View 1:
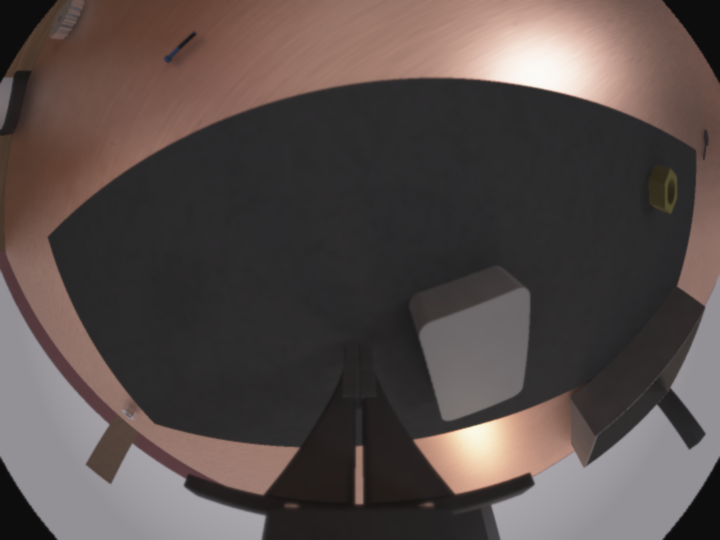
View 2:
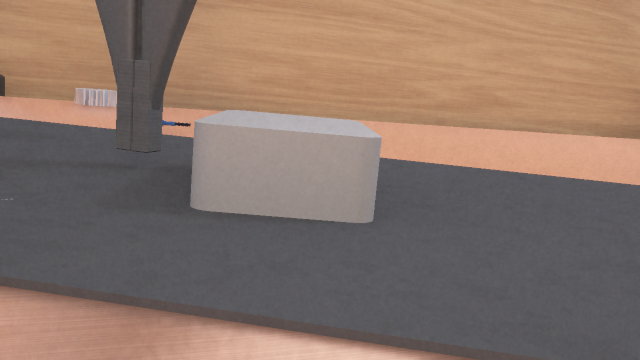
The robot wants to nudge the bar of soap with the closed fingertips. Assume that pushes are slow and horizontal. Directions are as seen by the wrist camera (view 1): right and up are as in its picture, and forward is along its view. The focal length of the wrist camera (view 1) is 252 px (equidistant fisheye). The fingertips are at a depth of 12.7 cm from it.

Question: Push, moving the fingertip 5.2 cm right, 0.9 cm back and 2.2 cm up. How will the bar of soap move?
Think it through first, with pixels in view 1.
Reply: The push goes from [358, 350] to [463, 309].
In view 1, it goes mostly right.
The center of mass is at [474, 353]. Projected to the push's height, it's at [471, 347].
The push's line passes above the center of mass.
Pushing right, above the center of mass, turns it clockwise.
Answer: It slides, and turns clockwise by about 35° (seen from above).

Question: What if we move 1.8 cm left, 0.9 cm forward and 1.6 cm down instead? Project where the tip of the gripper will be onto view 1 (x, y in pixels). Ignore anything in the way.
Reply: [327, 371]
